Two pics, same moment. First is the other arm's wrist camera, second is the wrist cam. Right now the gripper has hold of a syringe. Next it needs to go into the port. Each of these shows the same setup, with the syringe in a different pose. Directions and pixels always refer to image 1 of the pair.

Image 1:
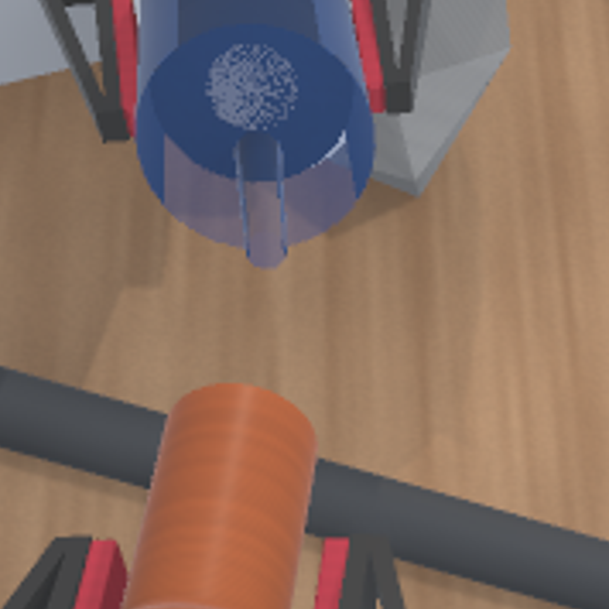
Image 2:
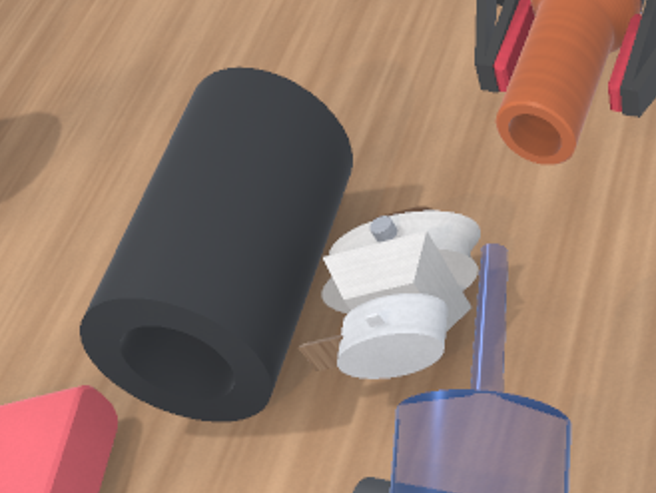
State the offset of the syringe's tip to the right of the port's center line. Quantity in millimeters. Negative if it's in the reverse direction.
-1.2
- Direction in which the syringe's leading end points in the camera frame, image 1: [0.20, 0.60, -0.78]
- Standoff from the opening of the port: 21.7 mm

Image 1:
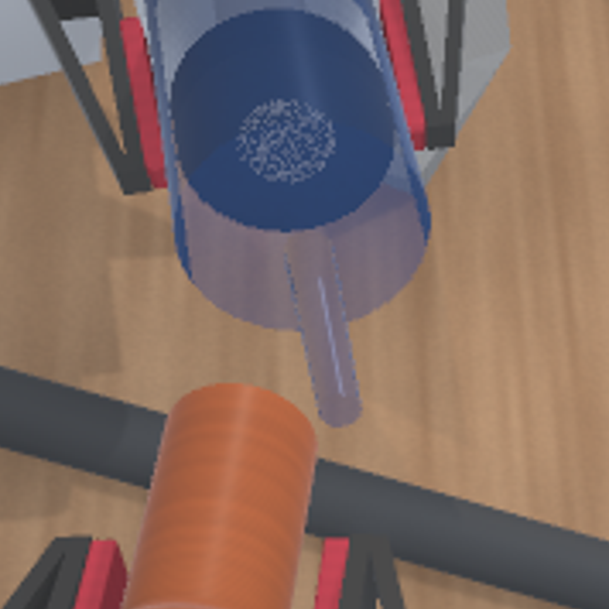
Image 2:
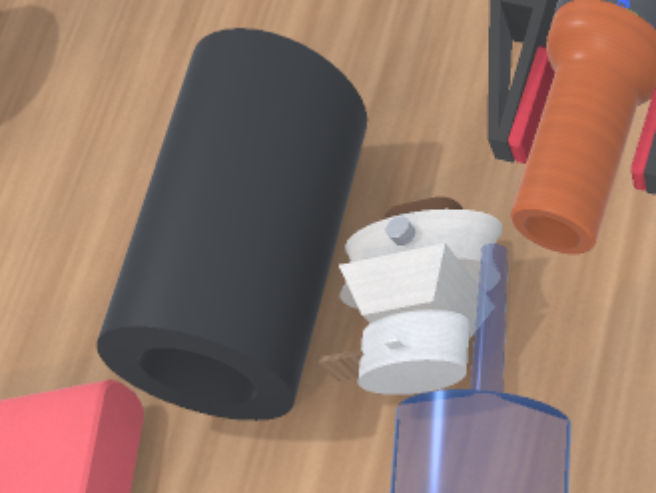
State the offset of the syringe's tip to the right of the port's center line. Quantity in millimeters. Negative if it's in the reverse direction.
+7.1
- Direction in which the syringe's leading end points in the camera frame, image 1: [0.24, 0.74, -0.63]
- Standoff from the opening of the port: 3.8 mm

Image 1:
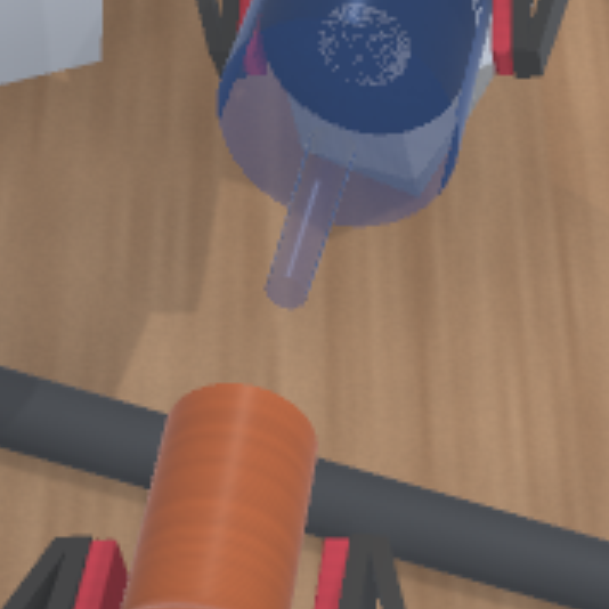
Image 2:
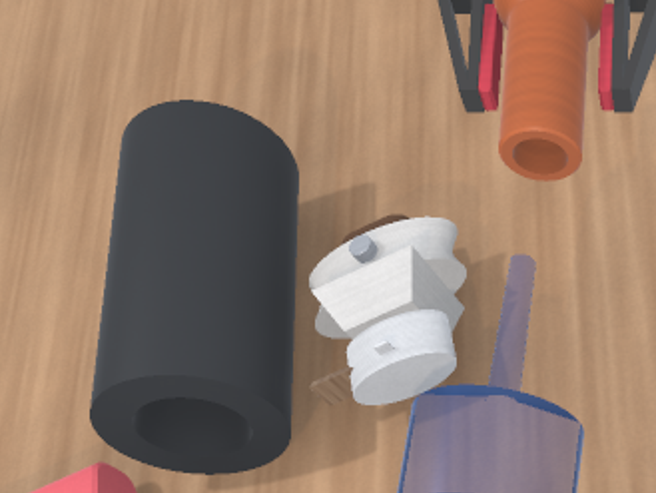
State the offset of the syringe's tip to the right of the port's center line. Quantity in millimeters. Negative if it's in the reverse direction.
+1.1
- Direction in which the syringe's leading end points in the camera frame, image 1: [-0.07, 0.76, -0.65]
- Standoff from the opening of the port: 17.0 mm

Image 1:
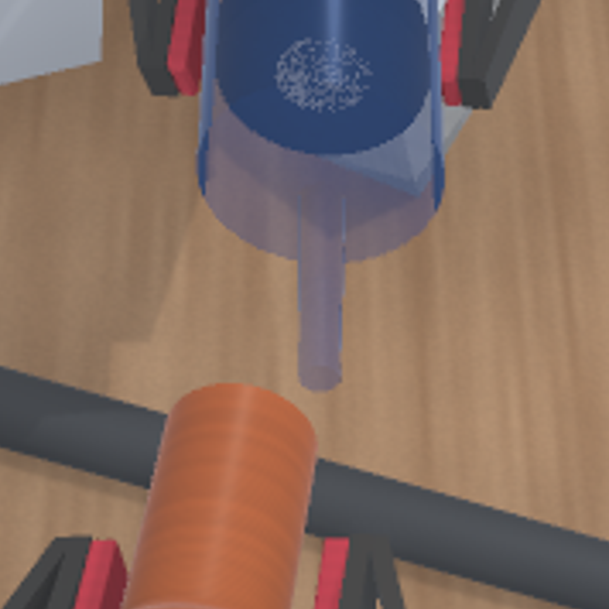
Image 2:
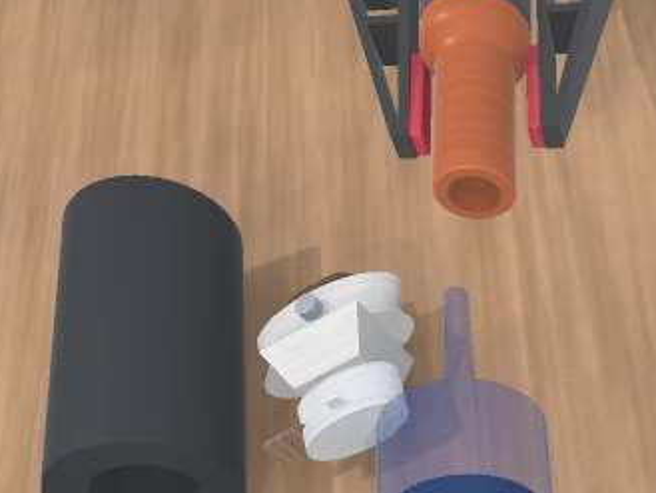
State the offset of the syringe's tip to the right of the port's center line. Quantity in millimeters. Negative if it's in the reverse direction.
+5.2
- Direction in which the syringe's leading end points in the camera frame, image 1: [0.09, 0.84, -0.53]
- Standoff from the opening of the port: 12.7 mm

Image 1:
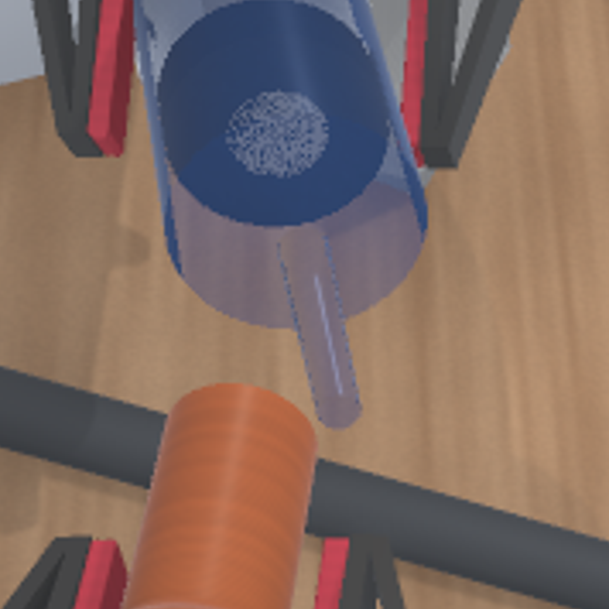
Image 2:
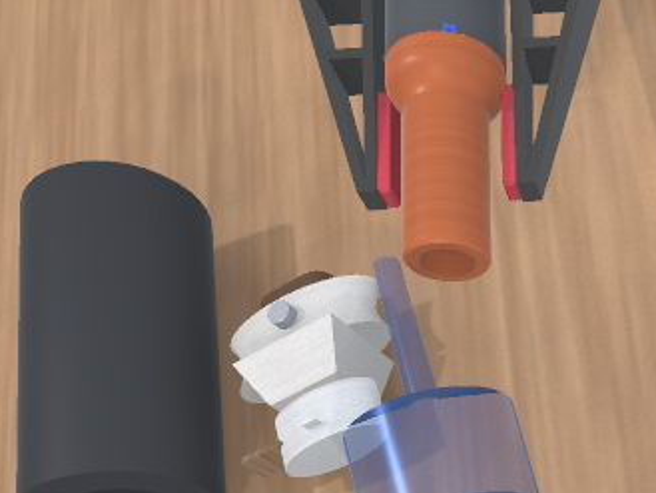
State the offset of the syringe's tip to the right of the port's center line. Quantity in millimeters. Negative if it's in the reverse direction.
+7.0
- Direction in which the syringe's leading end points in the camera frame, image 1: [0.25, 0.74, -0.62]
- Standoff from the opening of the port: 0.6 mm

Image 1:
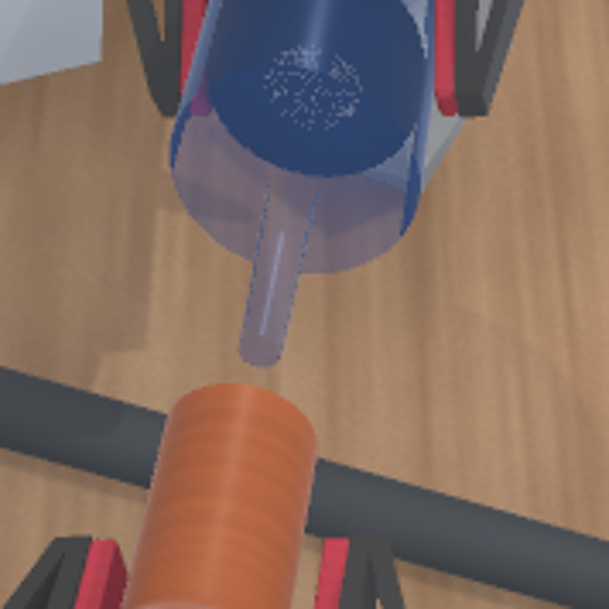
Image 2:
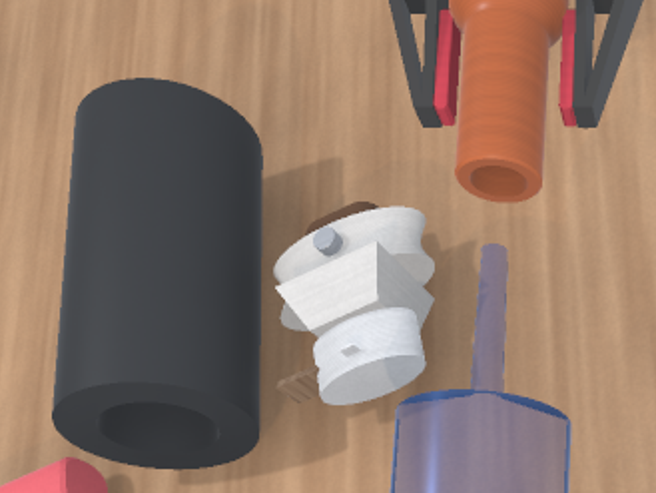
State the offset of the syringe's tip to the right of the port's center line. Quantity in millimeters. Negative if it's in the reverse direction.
0.0
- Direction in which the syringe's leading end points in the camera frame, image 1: [0.01, 0.76, -0.65]
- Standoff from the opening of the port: 10.0 mm
